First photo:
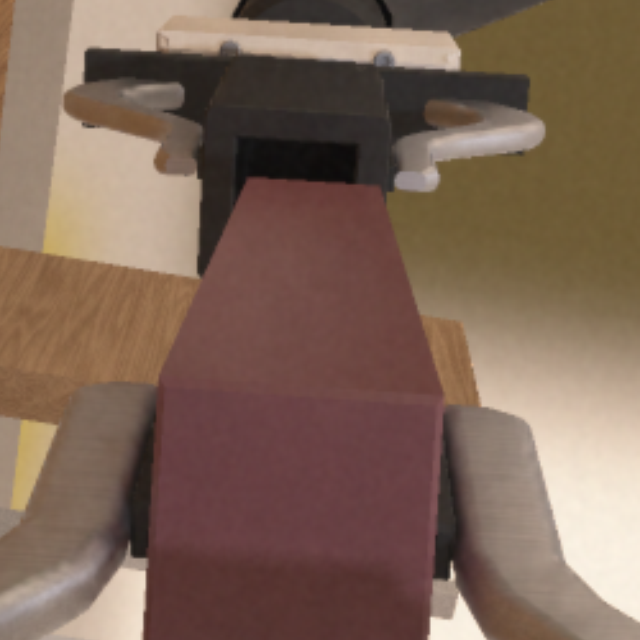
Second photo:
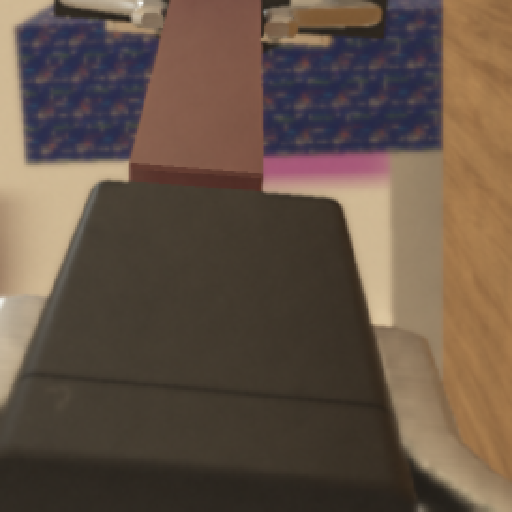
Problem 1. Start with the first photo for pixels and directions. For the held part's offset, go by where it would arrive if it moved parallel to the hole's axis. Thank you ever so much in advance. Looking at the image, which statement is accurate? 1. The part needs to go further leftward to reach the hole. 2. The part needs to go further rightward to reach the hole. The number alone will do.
1
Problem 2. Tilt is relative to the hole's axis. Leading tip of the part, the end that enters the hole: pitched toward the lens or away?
Away
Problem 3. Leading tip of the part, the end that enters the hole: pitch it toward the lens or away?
Toward the lens
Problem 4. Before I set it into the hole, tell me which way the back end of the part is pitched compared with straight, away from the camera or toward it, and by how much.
Toward the camera by 7.8°
